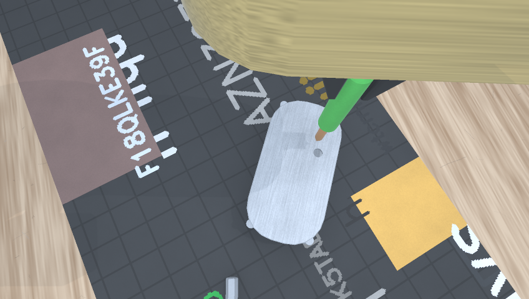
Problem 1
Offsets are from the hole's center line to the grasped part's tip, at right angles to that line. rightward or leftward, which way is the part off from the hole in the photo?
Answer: leftward
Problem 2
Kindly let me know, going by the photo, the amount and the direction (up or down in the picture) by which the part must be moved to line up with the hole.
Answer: Down, 5.7 mm
